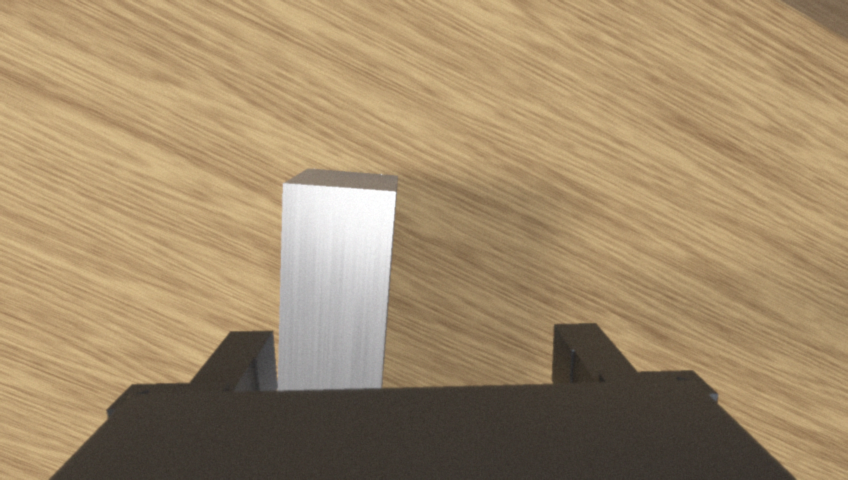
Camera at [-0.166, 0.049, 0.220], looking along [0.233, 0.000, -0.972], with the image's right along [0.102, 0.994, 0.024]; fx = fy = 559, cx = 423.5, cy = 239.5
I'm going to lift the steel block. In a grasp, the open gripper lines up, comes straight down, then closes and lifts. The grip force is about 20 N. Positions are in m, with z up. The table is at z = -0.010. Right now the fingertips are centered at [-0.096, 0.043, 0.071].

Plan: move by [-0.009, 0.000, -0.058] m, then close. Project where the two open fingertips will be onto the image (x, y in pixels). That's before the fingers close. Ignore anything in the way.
[306, 270] and [513, 266]

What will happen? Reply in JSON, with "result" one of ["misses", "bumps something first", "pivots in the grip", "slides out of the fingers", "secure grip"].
{"result": "bumps something first"}
